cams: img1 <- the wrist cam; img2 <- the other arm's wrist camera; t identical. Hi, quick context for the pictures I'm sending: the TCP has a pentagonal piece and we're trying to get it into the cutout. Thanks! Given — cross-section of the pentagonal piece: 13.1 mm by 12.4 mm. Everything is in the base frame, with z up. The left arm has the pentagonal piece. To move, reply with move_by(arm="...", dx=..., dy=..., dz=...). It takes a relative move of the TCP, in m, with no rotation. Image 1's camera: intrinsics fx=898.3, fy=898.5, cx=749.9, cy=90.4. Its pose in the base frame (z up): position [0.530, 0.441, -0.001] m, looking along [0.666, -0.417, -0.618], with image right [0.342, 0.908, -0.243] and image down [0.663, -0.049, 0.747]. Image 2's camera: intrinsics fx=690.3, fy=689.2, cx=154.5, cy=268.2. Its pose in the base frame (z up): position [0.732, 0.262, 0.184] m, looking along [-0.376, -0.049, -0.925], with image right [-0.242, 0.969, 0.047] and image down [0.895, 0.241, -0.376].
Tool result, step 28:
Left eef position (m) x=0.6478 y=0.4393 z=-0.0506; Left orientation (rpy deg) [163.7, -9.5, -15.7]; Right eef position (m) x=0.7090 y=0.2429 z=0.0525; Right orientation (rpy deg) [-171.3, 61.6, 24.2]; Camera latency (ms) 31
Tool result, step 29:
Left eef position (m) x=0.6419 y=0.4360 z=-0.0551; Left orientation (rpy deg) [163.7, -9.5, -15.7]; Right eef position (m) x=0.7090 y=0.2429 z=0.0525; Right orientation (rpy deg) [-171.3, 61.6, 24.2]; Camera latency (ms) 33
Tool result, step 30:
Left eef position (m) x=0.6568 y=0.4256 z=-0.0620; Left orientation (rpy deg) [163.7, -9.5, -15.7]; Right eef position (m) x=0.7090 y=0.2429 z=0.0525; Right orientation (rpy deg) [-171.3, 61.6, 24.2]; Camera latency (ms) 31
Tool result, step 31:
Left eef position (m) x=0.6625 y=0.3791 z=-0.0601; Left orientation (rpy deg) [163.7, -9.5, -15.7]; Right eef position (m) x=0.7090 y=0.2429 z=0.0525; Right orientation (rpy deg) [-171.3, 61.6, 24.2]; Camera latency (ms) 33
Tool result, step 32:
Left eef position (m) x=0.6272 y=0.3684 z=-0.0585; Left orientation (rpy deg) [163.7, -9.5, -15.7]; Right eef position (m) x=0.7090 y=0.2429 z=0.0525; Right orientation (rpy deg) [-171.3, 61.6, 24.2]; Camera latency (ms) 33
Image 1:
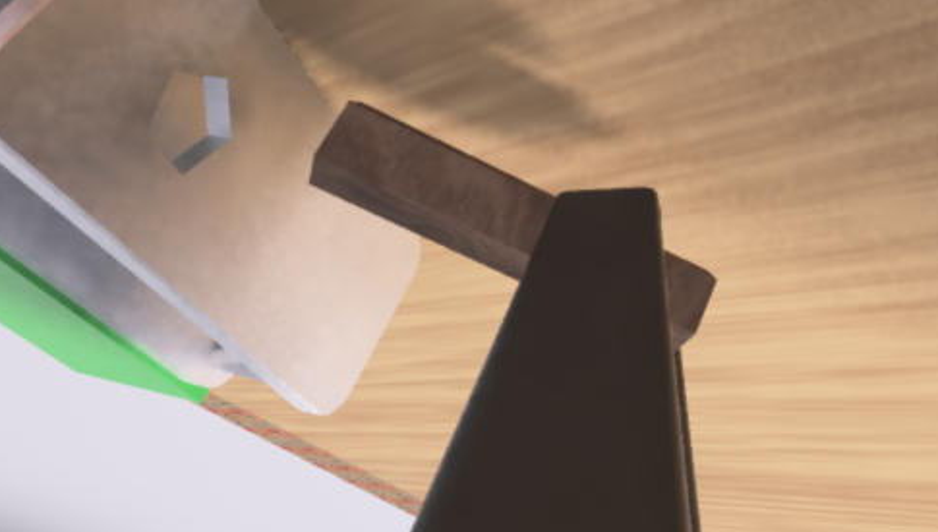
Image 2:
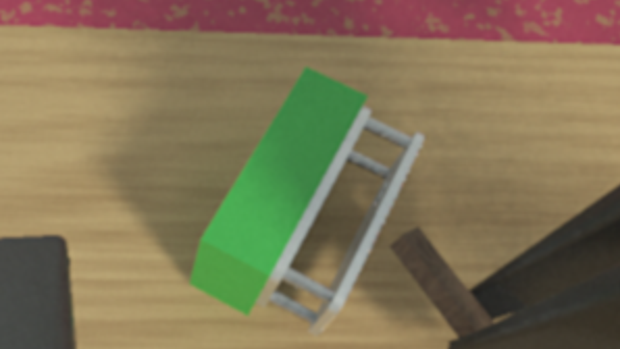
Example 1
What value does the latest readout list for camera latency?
33 ms
